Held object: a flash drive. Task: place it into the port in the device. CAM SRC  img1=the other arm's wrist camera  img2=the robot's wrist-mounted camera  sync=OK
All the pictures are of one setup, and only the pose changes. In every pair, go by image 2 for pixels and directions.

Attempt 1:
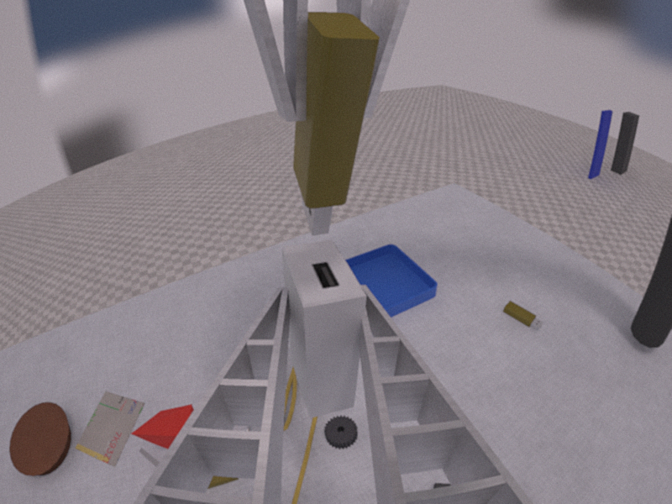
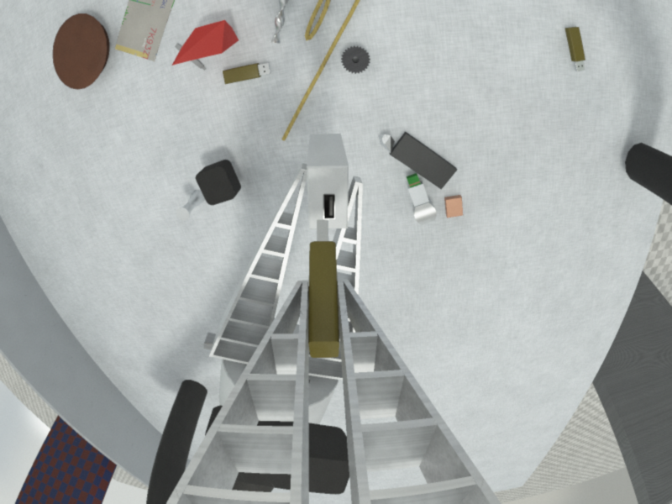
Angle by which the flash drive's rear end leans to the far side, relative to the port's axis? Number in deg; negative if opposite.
+21
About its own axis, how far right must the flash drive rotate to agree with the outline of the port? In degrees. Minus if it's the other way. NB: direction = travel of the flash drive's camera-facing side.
0
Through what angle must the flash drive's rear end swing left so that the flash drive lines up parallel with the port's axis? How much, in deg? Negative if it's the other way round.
-1
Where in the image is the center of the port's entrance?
x=329, y=206
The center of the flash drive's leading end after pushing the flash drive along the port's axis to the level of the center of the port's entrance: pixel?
x=322, y=207
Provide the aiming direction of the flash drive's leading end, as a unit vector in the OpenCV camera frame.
[-0.03, -0.81, 0.59]

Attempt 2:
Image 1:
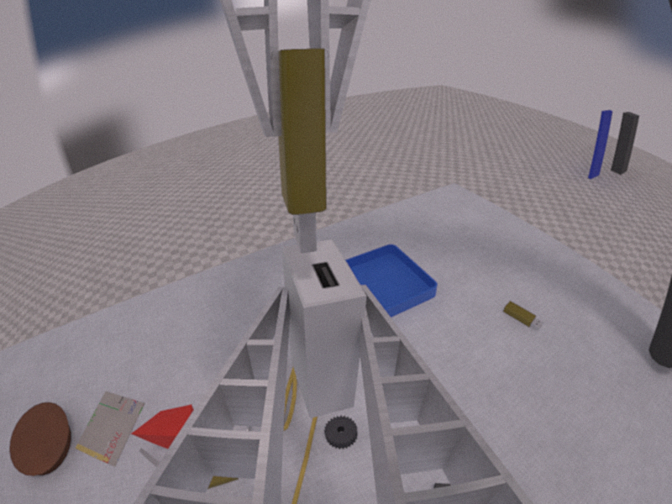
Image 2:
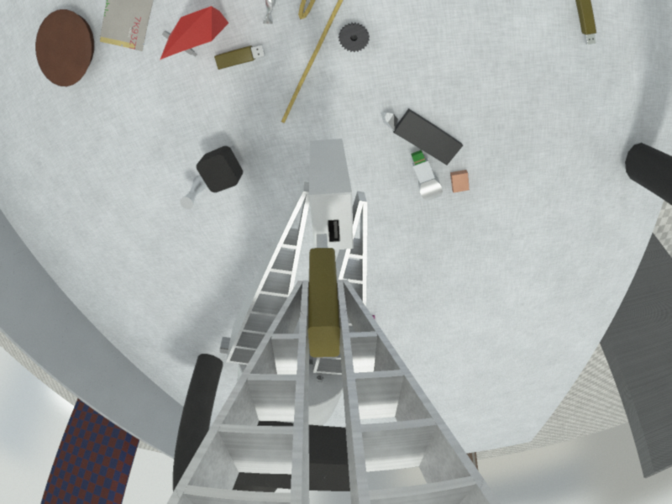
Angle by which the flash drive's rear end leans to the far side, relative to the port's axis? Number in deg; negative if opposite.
-3
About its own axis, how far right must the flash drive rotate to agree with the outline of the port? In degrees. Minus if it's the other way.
-3
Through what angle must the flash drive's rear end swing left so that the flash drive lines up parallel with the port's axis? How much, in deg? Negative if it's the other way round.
-1
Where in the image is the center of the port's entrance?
x=333, y=230
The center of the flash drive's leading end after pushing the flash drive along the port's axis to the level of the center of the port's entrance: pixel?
x=321, y=229
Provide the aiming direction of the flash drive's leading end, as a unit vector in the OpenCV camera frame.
[-0.04, -0.61, 0.79]

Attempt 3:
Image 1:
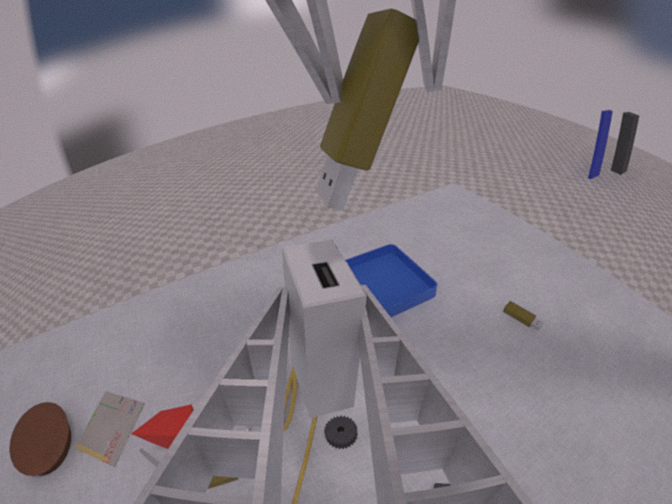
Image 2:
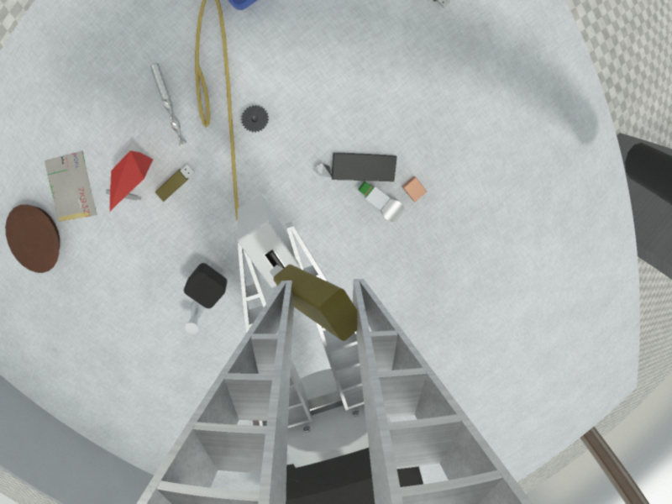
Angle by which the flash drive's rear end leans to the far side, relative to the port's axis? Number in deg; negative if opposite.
-8
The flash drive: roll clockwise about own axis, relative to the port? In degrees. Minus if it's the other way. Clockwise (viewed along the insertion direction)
0
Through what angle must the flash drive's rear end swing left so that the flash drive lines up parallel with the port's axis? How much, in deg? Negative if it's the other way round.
+17
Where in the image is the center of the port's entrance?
x=275, y=261
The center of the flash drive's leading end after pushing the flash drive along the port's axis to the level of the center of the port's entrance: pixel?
x=275, y=257
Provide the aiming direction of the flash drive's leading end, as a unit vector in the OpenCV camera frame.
[-0.50, -0.15, 0.85]

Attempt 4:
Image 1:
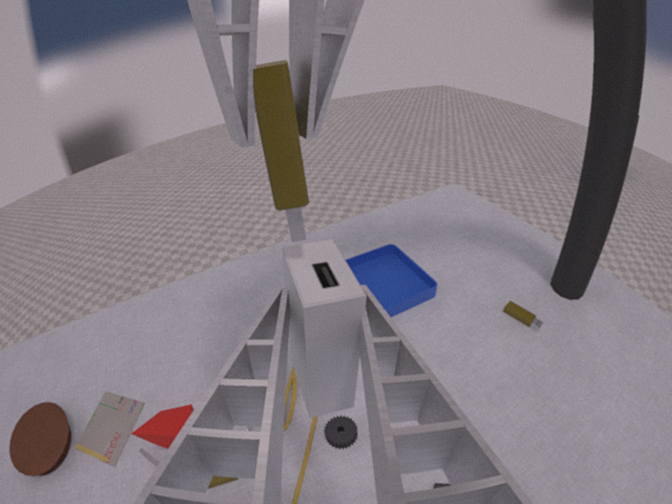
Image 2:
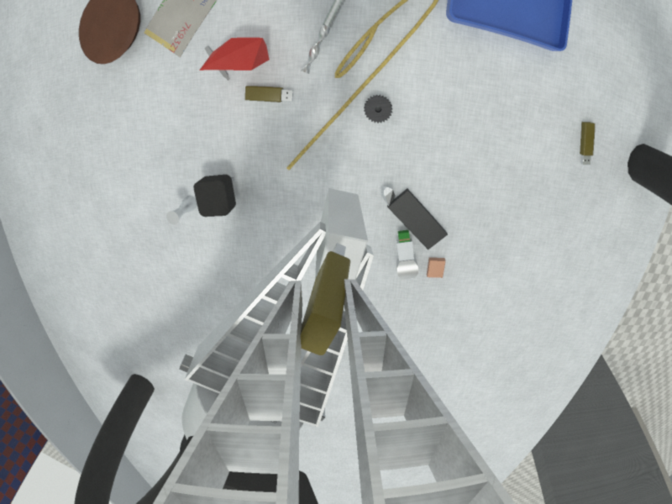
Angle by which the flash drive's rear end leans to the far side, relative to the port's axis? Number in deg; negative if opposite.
-2
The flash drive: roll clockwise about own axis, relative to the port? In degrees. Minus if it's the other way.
+9
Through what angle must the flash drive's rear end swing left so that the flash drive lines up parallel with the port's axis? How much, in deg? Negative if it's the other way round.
-7
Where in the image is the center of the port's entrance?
x=339, y=273
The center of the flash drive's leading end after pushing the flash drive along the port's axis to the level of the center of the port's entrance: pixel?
x=335, y=246
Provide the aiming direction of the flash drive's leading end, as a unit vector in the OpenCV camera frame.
[0.11, -0.47, 0.88]
